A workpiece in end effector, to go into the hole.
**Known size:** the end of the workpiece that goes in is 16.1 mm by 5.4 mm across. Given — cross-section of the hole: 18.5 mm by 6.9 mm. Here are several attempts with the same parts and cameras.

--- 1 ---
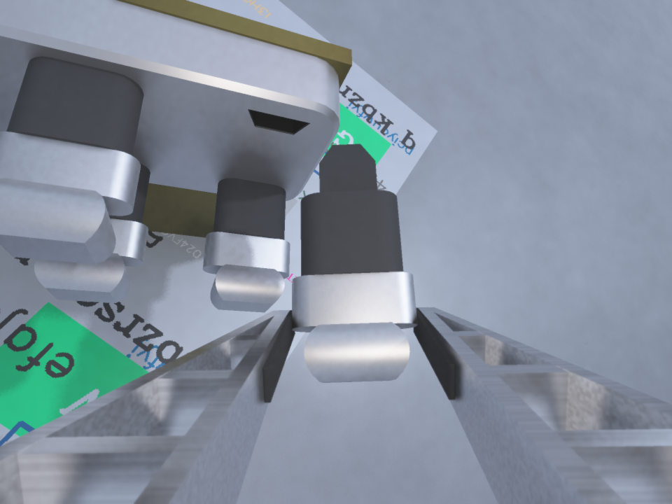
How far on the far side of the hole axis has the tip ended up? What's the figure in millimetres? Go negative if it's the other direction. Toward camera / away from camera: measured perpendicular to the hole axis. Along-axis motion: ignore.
-4.5
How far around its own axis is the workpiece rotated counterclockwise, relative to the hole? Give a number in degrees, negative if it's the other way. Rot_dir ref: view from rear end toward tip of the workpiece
22
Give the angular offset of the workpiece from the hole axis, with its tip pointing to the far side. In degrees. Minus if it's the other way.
-2
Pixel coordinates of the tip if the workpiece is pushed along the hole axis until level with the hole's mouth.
(345, 116)

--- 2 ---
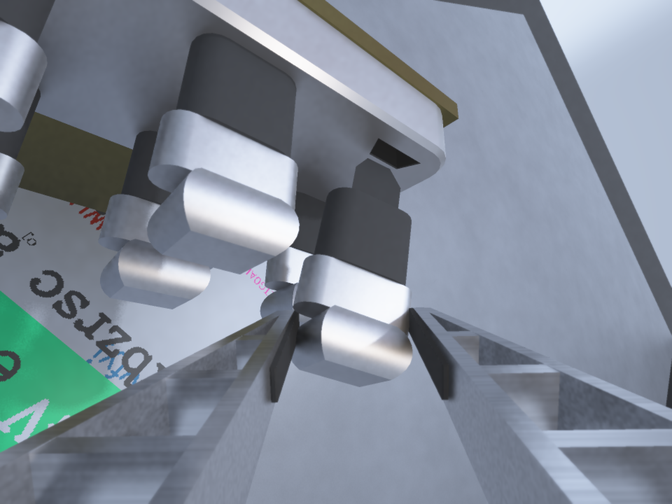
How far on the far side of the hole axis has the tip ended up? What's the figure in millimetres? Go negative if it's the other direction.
0.3
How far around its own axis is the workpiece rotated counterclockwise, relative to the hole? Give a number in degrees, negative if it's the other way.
13
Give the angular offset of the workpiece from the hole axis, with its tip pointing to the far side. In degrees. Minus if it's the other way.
8
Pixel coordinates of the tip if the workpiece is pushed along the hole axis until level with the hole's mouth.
(376, 157)

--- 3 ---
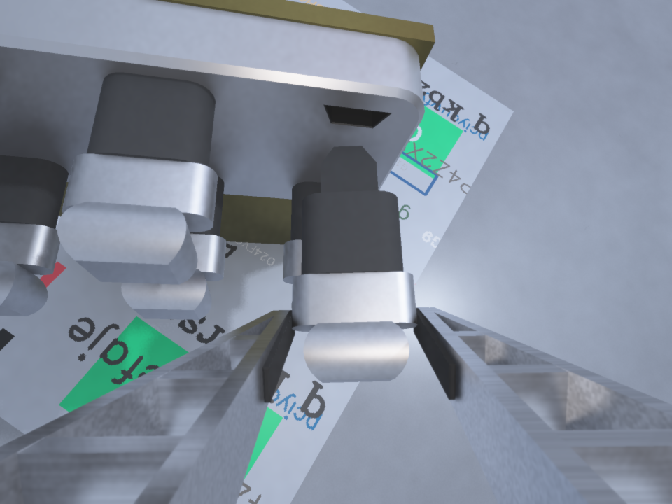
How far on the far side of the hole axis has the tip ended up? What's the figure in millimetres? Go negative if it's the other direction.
8.4
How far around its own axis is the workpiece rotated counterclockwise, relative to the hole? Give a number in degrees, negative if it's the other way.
13
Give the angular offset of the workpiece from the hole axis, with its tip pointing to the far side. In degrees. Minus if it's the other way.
-1
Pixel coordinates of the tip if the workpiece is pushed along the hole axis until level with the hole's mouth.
(347, 136)

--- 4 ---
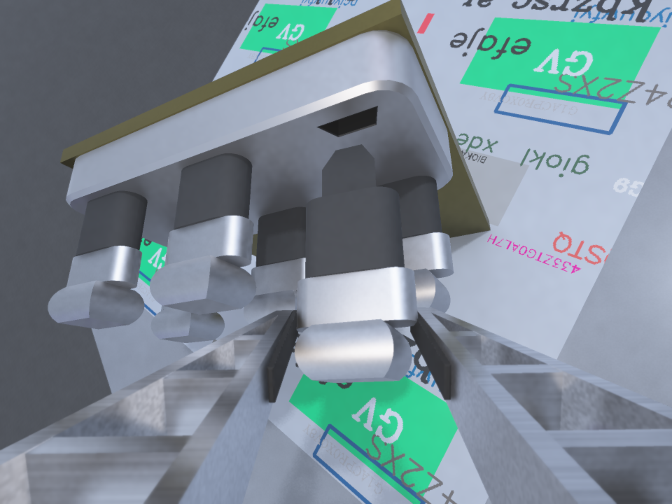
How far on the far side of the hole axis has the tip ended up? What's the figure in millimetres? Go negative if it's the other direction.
5.1
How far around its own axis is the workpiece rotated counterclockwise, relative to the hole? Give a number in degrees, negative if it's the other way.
-6
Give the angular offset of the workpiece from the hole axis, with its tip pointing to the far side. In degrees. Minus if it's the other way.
0
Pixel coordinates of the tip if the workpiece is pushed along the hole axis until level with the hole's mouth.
(349, 134)

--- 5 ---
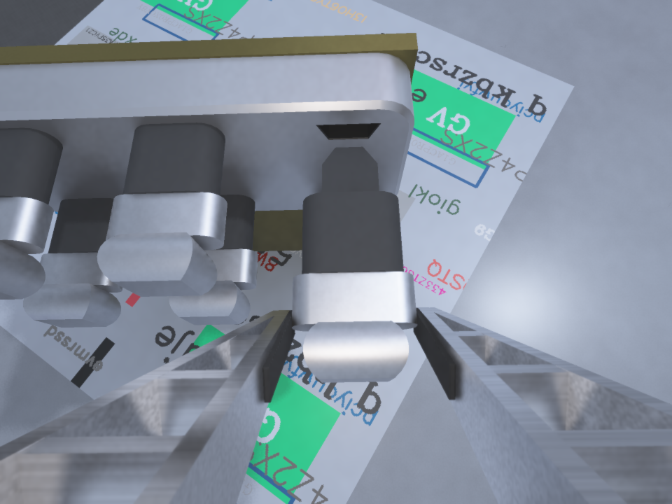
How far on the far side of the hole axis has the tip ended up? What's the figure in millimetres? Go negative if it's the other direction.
0.0
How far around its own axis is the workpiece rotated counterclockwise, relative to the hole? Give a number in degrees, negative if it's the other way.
0
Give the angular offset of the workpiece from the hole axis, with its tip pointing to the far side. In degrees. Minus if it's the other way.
0
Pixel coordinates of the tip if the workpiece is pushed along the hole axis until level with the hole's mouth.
(348, 131)

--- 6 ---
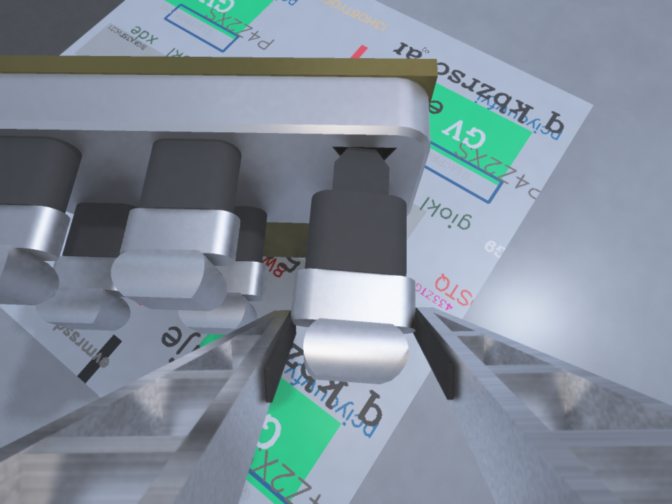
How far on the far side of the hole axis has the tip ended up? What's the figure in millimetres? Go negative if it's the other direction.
-2.2
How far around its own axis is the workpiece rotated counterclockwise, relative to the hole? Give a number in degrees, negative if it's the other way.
-6
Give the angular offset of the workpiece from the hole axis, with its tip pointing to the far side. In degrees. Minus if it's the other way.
1
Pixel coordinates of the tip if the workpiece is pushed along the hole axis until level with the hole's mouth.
(361, 150)

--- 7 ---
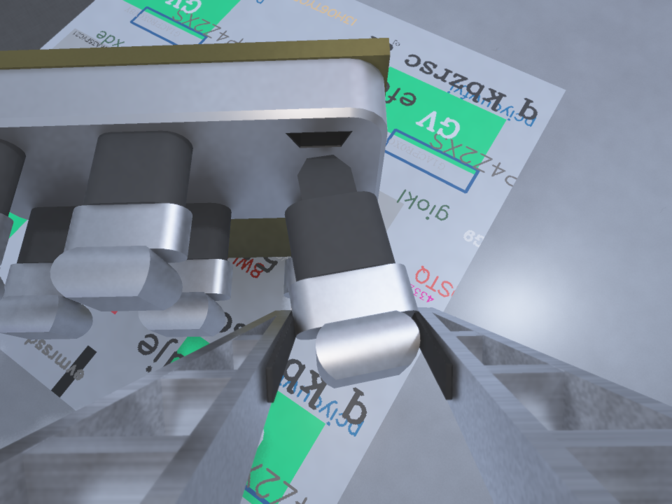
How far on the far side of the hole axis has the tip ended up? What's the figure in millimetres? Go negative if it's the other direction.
6.5
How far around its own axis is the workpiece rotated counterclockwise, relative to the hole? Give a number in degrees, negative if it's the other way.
-4
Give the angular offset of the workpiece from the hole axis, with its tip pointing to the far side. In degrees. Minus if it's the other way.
5
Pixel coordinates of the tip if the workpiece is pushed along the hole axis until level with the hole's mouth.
(320, 152)

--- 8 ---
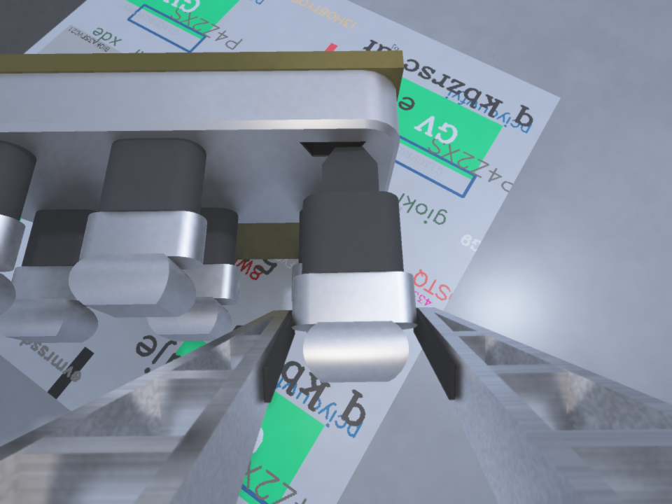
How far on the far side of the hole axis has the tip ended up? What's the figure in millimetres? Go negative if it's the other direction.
0.2
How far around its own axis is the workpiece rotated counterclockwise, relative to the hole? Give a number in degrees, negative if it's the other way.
2
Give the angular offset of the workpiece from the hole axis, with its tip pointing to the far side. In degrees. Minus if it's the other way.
0
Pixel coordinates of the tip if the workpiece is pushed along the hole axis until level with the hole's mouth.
(349, 149)
